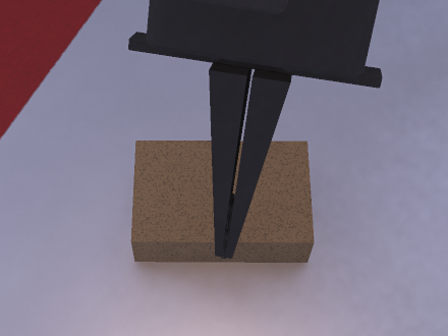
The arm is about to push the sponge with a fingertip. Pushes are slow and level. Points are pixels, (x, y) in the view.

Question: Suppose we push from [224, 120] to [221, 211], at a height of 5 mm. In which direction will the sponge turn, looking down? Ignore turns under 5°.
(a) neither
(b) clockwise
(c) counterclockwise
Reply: a
